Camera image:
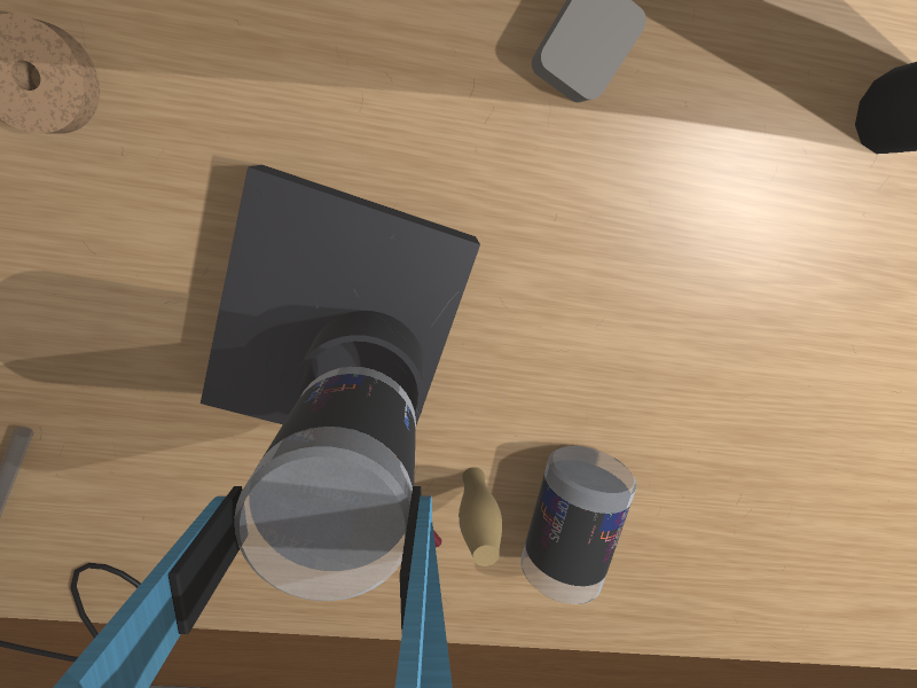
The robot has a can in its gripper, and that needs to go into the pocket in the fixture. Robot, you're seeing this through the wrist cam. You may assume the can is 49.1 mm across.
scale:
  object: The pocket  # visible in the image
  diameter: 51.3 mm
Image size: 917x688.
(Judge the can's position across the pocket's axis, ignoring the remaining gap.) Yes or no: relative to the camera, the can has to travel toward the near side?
Yes
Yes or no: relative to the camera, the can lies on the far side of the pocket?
Yes
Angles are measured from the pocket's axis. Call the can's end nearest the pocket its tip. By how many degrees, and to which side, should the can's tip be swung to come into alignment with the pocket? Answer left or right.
1.6 degrees, left
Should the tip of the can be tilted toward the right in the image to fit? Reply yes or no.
no
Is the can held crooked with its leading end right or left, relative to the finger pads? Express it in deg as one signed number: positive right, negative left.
-3.7
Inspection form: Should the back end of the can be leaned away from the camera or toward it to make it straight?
The back end should be leaned 5.5° away from the camera.
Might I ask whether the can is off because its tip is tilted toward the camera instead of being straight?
No
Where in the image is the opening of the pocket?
(359, 395)
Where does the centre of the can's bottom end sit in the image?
(356, 422)
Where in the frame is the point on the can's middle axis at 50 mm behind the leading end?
(337, 484)
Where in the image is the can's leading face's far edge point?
(344, 470)
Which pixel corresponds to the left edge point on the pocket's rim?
(301, 383)
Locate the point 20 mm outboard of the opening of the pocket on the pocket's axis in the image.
(354, 417)
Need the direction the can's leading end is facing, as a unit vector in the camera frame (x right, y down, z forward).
[-0.06, -0.26, 0.96]
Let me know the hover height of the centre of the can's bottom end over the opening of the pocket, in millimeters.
17.8 mm
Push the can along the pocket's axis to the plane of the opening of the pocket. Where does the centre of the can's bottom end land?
(360, 402)
